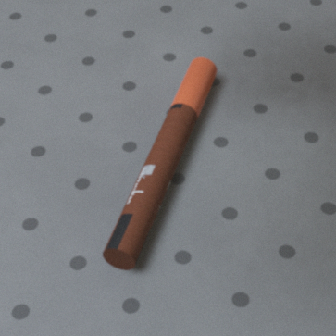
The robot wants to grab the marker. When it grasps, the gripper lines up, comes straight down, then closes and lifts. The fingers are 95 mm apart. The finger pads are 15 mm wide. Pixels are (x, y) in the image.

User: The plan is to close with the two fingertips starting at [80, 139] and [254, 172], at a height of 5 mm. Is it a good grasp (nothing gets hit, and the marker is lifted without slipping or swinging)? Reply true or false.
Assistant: true
